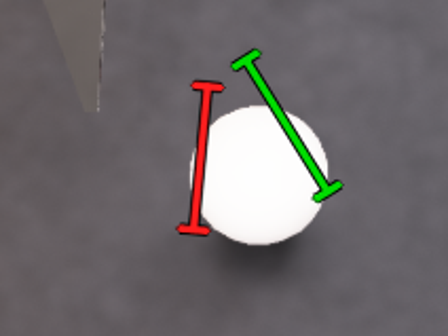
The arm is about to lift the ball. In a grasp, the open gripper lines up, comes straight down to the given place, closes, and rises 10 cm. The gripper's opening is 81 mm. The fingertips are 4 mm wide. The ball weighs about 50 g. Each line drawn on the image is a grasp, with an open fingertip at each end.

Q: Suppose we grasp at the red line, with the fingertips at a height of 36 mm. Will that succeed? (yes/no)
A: no
